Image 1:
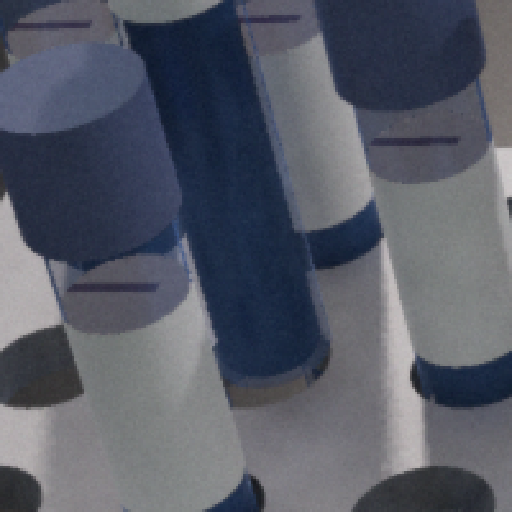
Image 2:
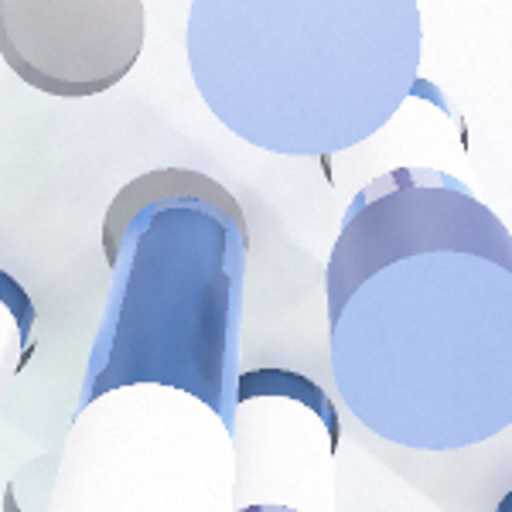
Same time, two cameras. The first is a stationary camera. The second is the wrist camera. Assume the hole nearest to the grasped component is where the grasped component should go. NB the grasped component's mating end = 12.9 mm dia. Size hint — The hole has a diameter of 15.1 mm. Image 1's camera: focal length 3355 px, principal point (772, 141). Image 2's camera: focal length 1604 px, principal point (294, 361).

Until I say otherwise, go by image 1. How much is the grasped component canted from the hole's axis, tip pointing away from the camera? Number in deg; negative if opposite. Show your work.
If it were straight, the grasped component would be seen about 55° from end-on
It's seen about 55° from end-on
Its back end leans 55 - 55 = 0°
Final answer: 0

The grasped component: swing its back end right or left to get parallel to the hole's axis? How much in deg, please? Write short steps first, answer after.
Tip at (274, 354)
30 mm back along its center line: (210, 123)
If it were straight, that would be at (210, 123)
The difference has a component of 0.0 px right
At about 9.89 px/mm, that's 0.0 / 9.89 = 0.0 mm
Its back end leans asin(0.0 / 30) = 0° that way
Final answer: 0°

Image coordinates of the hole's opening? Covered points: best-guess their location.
(262, 364)

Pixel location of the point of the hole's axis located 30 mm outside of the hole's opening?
(197, 133)

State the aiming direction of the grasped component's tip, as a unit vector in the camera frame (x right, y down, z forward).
[0.14, 0.83, 0.55]

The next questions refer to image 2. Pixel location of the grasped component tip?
(183, 252)

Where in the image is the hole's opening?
(175, 237)

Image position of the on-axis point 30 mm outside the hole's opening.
(153, 355)

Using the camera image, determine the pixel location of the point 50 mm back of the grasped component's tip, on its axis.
(145, 484)

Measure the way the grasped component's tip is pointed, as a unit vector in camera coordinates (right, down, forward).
[-0.01, -0.41, 0.91]

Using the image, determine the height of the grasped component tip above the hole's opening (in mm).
1.1 mm

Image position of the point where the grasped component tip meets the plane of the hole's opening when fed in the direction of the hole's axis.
(183, 249)

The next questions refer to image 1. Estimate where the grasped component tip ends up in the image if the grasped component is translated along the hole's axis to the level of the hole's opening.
(276, 362)

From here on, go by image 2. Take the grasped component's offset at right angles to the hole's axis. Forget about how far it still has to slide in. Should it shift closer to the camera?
Yes

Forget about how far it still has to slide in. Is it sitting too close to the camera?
No

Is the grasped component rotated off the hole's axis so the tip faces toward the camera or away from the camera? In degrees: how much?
0°
